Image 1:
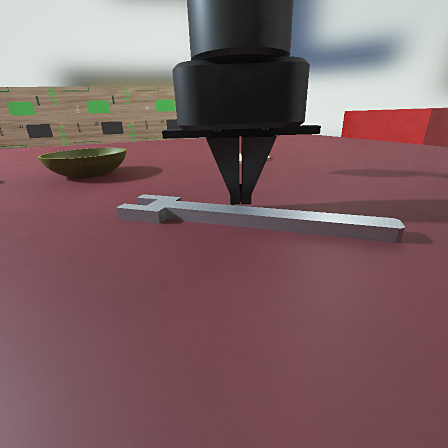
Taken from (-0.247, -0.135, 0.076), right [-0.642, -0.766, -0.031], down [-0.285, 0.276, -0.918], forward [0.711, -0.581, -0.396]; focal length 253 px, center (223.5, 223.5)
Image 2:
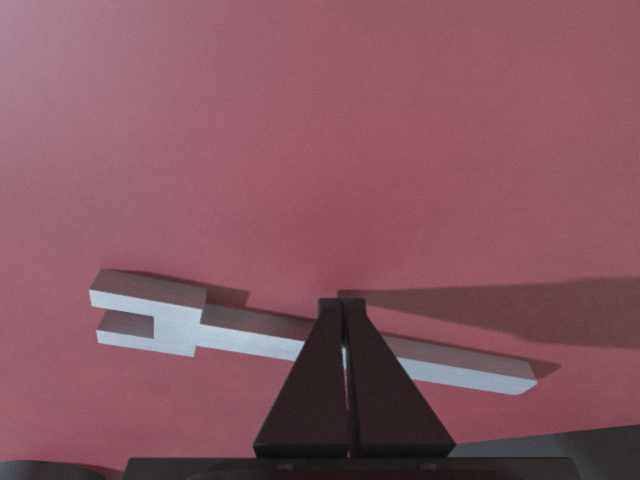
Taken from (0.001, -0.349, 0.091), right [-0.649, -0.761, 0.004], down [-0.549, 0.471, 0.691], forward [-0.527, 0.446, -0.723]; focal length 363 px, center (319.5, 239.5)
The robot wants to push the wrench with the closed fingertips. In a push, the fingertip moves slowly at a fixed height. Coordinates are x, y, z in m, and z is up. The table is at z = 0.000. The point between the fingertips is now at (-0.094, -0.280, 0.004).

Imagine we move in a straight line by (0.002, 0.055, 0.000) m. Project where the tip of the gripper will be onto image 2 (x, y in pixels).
(243, 348)

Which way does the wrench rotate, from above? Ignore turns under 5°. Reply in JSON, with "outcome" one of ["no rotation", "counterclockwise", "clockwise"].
{"outcome": "counterclockwise"}
